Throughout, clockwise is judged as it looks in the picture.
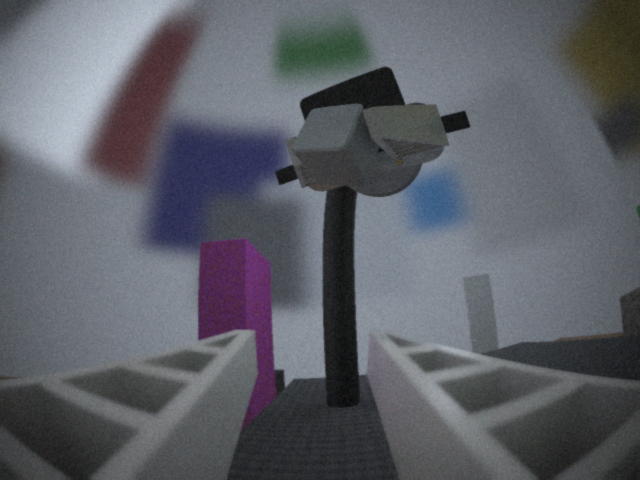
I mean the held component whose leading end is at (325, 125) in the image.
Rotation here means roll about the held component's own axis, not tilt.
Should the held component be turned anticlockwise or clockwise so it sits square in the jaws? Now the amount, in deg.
anticlockwise, 22°
